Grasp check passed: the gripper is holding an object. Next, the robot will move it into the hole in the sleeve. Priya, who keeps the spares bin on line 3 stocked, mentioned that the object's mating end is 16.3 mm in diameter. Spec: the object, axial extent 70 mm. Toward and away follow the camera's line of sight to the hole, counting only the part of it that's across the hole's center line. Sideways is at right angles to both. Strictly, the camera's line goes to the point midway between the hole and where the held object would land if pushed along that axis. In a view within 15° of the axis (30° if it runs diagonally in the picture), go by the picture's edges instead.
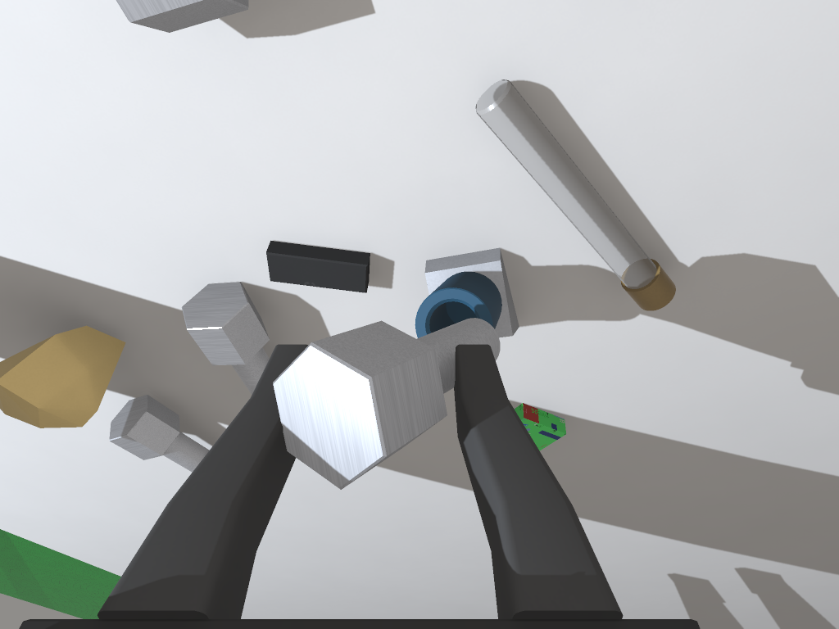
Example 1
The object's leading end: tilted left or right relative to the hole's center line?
right
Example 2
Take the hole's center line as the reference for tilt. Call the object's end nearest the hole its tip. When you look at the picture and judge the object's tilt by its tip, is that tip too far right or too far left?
The tip is too far right.
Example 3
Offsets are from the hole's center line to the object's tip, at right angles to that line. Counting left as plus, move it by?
9.0 mm
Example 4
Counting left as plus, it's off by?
-9.0 mm
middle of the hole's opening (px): [453, 326]
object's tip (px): [475, 343]
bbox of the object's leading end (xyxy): [452, 317, 500, 369]
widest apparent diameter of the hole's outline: 50 px
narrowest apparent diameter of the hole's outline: 47 px
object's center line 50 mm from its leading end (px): [382, 389]
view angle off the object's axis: 29°
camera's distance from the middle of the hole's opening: 18.3 cm
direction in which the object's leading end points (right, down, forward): [0.52, -0.18, 0.83]
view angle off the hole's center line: 17°
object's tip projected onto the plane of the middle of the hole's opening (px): [480, 333]
